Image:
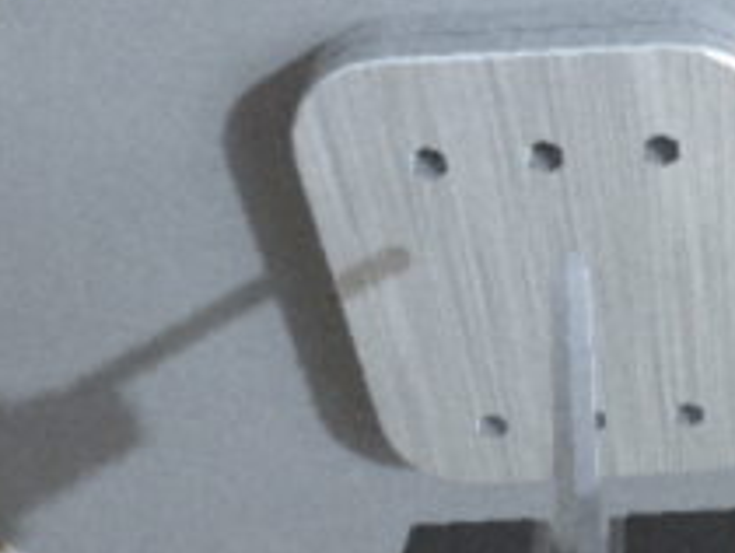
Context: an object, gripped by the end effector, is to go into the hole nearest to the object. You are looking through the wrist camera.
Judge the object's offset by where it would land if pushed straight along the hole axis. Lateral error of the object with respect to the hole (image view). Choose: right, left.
Right
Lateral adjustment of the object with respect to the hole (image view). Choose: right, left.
Left
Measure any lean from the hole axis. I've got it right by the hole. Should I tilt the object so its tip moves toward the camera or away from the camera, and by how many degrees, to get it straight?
Tip toward the camera, 4°
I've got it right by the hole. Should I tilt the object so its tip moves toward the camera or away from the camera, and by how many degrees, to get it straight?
Tip toward the camera, 4°
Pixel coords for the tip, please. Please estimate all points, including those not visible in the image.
(568, 266)
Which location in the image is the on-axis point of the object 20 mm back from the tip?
(573, 394)
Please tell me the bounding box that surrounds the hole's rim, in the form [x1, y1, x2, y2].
[525, 141, 564, 173]
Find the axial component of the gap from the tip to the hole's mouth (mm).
19
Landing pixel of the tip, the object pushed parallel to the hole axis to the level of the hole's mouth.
(577, 157)
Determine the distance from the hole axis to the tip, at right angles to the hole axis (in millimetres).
4
